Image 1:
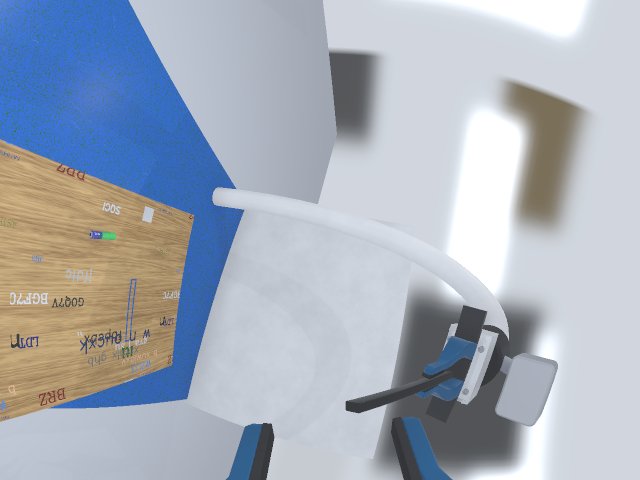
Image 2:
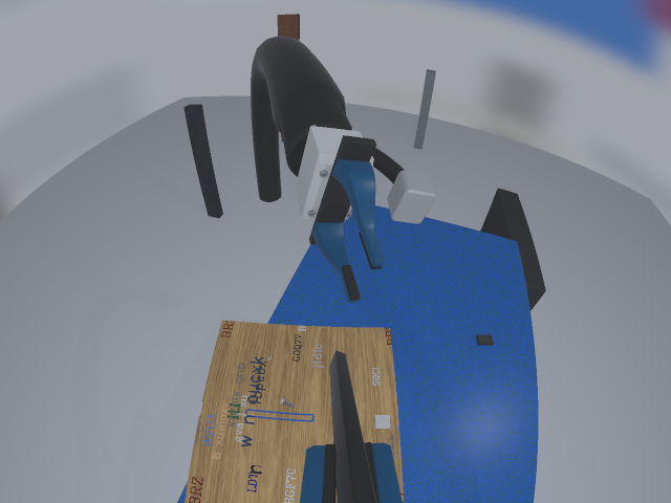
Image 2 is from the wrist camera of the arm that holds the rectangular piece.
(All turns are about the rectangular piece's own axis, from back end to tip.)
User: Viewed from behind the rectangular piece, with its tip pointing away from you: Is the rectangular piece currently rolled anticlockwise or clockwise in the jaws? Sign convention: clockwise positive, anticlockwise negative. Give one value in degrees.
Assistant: +23
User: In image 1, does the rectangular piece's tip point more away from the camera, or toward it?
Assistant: Toward
